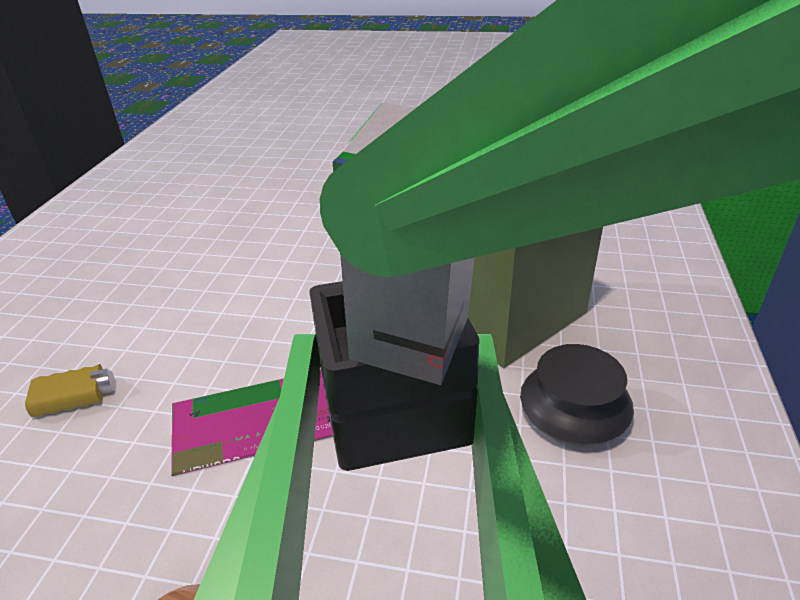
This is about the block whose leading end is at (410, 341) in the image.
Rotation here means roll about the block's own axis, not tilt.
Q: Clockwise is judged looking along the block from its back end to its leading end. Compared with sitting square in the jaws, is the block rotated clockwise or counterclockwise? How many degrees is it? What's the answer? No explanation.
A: Counterclockwise, 8°
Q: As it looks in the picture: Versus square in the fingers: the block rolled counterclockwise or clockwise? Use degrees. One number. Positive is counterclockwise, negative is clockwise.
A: 8
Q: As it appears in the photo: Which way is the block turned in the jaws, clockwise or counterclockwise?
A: Counterclockwise
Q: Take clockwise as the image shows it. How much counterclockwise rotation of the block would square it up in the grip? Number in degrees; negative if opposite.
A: -8
